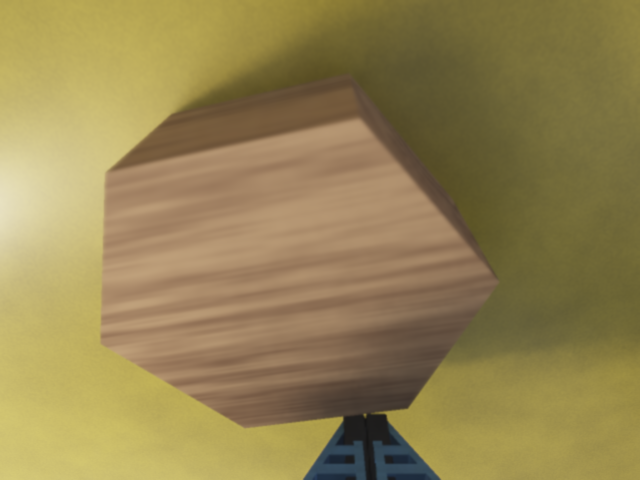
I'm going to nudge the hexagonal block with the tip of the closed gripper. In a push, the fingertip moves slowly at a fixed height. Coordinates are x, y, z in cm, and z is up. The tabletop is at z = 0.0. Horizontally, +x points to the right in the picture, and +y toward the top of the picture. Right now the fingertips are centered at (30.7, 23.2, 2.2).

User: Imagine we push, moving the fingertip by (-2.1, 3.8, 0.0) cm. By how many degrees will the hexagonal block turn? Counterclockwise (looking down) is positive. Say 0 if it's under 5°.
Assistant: -13

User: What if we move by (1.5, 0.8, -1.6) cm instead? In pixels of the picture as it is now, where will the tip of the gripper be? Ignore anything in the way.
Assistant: (408, 367)

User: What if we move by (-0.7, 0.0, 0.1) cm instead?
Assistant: (338, 431)
